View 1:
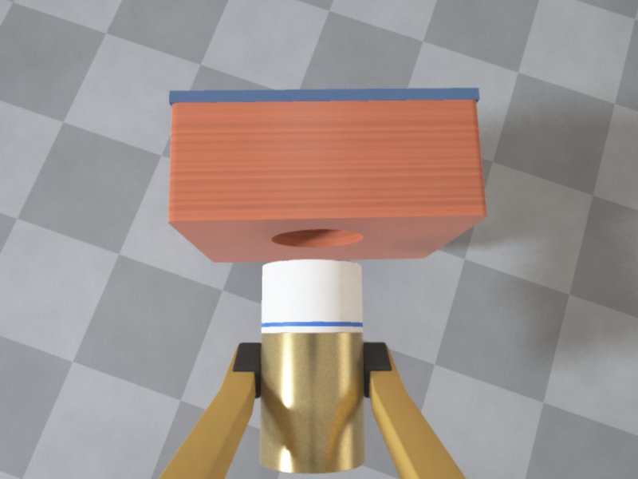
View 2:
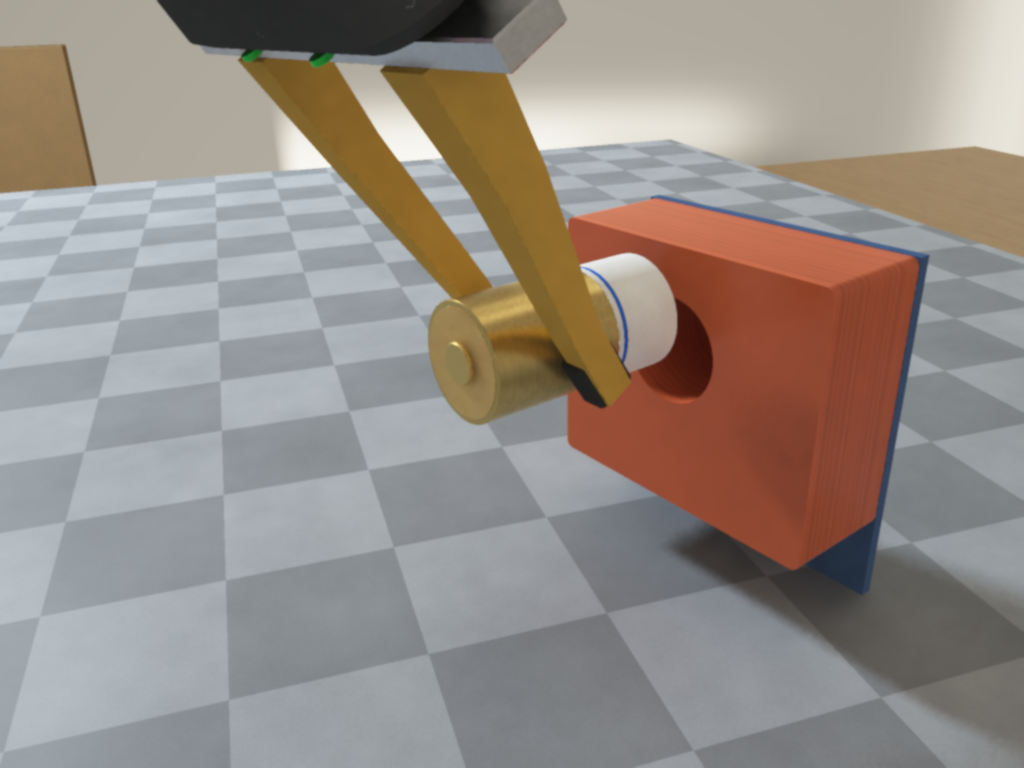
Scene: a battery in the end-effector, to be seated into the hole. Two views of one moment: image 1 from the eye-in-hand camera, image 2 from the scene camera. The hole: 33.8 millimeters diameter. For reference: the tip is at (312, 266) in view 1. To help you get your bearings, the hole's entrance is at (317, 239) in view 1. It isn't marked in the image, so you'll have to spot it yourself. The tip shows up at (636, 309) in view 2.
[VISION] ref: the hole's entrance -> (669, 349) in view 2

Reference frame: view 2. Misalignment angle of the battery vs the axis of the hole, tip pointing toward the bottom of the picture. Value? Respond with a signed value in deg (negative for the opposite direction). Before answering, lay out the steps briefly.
Tip at (636, 309)
50 mm back along its center line: (496, 352)
If it were straight, that would be at (498, 353)
The difference has a component of 1.9 px toward the top of the picture
At about 3.86 px/mm, that's 1.9 / 3.86 = 0.5 mm
Its tail end leans asin(0.5 / 50) = 1° that way, so its tip points toward the bottom of the picture
Answer: 1
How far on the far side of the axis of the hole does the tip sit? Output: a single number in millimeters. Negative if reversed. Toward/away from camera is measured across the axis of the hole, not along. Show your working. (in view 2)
View 2: tip at (636, 309), hole at (669, 349)
View 1: tip at (312, 266), hole at (317, 239)
Let g be the gap along the axis, d the offset away from view 2's camera, and s the offset downward in view 2
s ≈ -14.5 mm
In view 2 it looks 4.8 mm out along the axis: 0.73 g + 0.69 d + 0.03 s = 4.8
In view 1 it looks -1.9 mm across the axis (right is positive): -0.89 d + 0.46 s = -1.9
Solving: g = 12.2 mm, d = -5.4 mm
Answer: -5.4
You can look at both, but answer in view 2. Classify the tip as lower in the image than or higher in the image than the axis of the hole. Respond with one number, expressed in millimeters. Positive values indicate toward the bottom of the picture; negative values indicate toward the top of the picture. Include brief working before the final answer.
Tip at (636, 309), hole at (669, 349)
Gap along the axis ≈ 12.3 mm
Pushed straight in, it lands at (665, 300)
Its miss has a component of 48.2 px toward the top of the picture
Scale that way ≈ 3.33 px/mm
Offset = 48.2 / 3.33 = 14.5 mm
Answer: -14.5
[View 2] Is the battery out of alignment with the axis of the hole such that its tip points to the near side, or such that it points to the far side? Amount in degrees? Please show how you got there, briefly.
Tip at (636, 309)
50 mm back along its center line: (496, 352)
If it were straight, that would be at (498, 353)
The difference has a component of 2.1 px to the far side
At about 2.1 px/mm, that's 2.1 / 2.1 = 1.0 mm
Its tail end leans asin(1.0 / 50) = 1° that way, so its tip points to the near side
Answer: 1° to the near side
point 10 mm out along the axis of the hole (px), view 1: (317, 265)
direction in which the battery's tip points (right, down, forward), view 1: [0.00, -0.98, 0.19]
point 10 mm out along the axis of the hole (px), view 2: (646, 358)
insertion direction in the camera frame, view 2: [0.79, -0.27, 0.55]
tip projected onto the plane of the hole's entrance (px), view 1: (311, 230)
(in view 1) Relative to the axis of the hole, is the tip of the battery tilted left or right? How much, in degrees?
1° right
